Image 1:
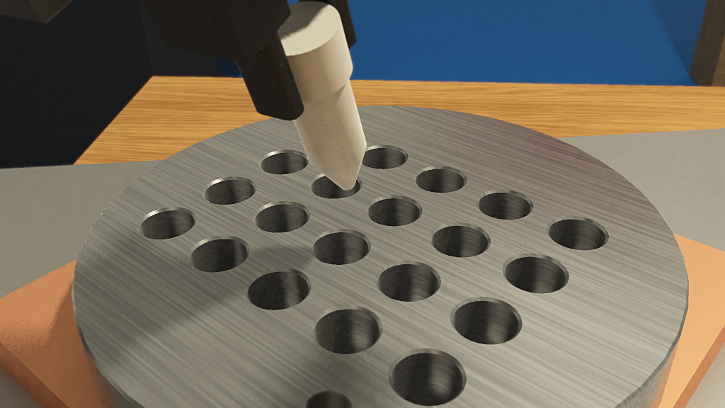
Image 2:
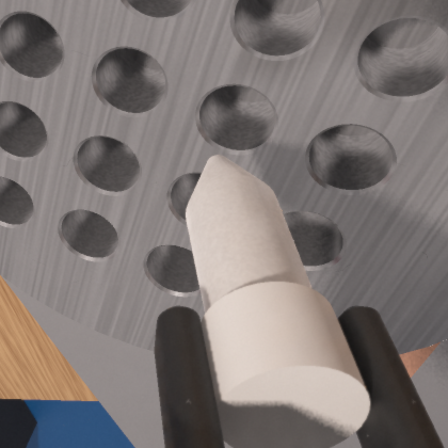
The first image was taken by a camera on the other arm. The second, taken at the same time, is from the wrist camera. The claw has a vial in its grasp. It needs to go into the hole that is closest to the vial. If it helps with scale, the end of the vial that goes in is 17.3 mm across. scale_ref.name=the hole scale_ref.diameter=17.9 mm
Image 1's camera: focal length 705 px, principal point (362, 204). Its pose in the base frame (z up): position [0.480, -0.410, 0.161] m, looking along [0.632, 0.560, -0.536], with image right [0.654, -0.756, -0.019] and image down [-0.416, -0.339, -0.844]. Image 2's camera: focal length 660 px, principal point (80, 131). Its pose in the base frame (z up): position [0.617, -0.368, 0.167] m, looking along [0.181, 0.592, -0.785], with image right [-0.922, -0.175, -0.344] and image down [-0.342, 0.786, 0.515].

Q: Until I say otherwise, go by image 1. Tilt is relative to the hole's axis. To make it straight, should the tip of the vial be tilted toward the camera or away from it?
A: The tip should be tilted 17° toward the camera.
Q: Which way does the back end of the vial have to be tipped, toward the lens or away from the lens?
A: Away from the lens
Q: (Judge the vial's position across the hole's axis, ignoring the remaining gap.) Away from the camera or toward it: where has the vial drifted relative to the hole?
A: Toward it
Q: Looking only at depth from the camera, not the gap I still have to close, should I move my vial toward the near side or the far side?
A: Toward the far side.
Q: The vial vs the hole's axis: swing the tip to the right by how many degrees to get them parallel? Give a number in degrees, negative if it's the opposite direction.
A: -11
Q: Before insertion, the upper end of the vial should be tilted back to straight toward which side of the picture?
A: Right
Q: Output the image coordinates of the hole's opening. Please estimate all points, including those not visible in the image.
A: (340, 246)
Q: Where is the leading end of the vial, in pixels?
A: (347, 184)
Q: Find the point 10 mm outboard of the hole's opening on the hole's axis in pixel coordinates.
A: (339, 220)
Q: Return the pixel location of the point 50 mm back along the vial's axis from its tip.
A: (305, 52)
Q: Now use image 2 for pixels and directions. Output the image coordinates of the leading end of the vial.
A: (217, 163)
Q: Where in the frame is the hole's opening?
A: (235, 120)
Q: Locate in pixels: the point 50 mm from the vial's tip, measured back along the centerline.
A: (277, 367)
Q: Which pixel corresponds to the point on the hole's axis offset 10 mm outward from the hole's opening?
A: (228, 142)
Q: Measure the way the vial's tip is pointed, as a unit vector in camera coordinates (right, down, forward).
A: [0.00, -0.55, 0.84]
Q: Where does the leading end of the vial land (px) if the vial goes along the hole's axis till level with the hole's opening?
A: (235, 108)
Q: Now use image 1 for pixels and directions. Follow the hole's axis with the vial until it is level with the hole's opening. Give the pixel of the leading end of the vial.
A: (350, 248)
